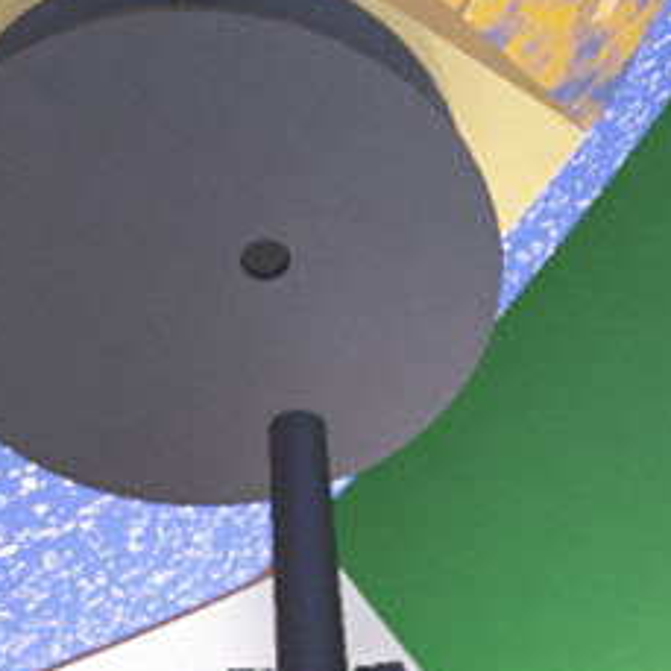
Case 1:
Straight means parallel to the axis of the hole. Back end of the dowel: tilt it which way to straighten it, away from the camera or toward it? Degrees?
Toward the camera, 5.1°

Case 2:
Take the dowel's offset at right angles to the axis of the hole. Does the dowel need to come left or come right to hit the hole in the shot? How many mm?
Left, 2.7 mm
